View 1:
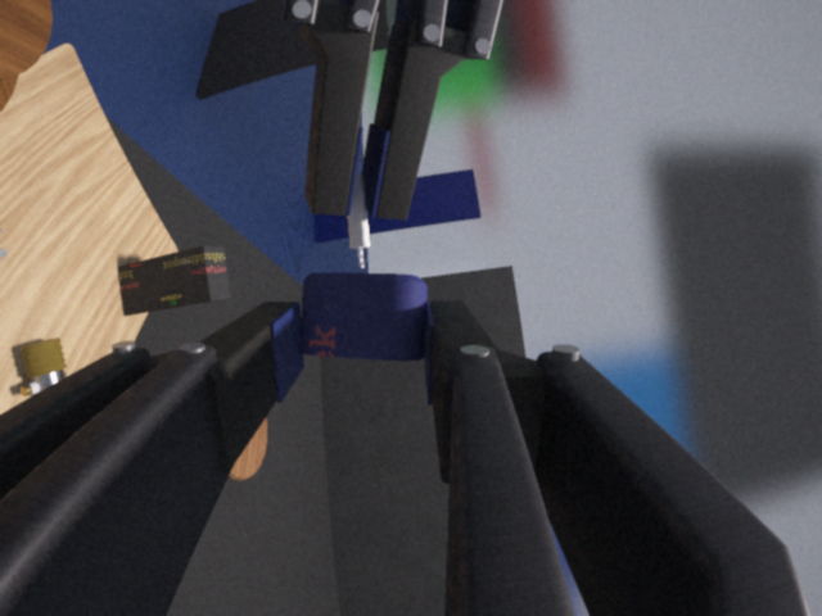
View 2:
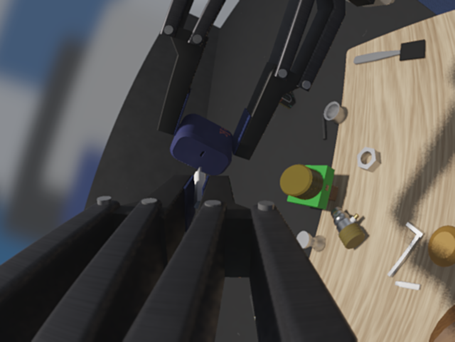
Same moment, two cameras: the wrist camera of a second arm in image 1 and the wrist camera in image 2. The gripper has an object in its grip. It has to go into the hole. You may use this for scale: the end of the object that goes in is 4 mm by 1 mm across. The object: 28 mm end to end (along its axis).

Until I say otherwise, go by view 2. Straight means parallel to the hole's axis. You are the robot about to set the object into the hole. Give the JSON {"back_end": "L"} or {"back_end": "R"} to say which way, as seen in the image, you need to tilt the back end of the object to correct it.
{"back_end": "L"}

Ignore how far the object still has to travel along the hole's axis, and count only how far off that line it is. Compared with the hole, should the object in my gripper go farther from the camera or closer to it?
It should go closer to the camera.

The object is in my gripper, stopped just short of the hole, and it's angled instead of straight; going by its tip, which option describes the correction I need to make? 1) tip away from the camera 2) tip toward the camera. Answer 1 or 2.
2

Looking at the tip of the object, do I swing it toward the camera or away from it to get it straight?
Toward

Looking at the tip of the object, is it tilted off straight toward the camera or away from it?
Away
